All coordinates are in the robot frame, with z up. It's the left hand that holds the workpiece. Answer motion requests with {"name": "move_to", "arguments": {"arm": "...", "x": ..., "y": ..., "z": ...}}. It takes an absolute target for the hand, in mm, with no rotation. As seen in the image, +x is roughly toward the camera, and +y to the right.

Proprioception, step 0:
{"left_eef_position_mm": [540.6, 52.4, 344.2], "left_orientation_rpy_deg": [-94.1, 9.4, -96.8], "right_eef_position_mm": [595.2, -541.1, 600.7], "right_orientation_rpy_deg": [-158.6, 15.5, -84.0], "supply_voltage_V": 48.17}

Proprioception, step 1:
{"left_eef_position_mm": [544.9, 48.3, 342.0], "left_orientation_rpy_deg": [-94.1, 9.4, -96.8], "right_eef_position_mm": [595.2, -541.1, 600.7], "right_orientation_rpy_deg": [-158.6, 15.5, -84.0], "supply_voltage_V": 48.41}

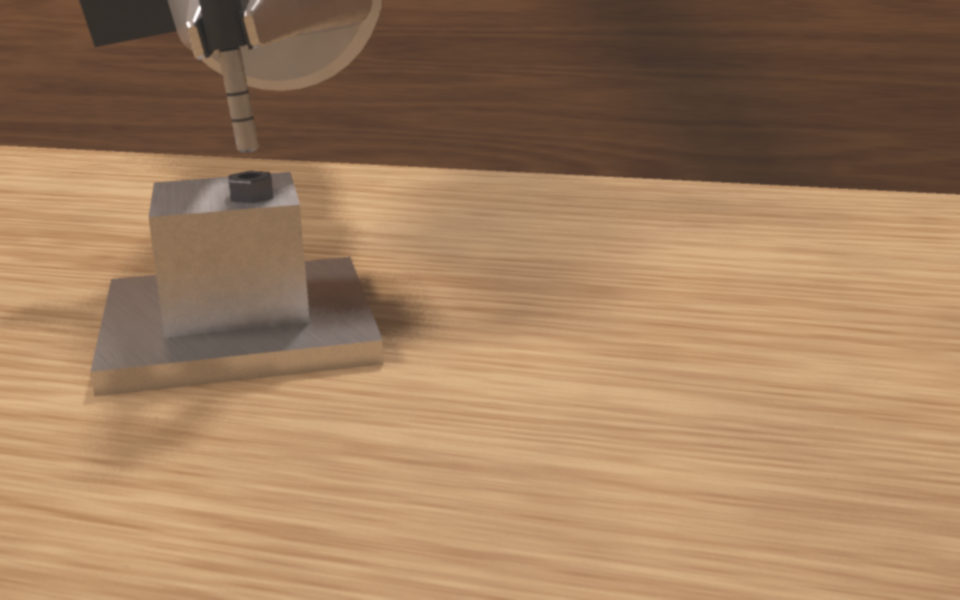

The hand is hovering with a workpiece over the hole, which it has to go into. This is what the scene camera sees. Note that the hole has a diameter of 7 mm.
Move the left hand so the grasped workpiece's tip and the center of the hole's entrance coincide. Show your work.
Now at [544.9, 48.3, 342.0]
Move by [-2.9, -0.7, -8.3]
x: 544.9 - 2.9 = 542.0
y: 48.3 - 0.7 = 47.6
z: 342.0 - 8.3 = 333.7
=> {"name": "move_to", "arguments": {"arm": "left", "x": 542.0, "y": 47.6, "z": 333.7}}
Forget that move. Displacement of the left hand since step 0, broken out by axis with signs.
[4.3, -4.1, -2.2]
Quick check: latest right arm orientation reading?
[-158.6, 15.5, -84.0]
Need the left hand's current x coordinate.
544.9
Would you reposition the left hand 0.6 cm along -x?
{"name": "move_to", "arguments": {"arm": "left", "x": 538.9, "y": 48.3, "z": 342.0}}
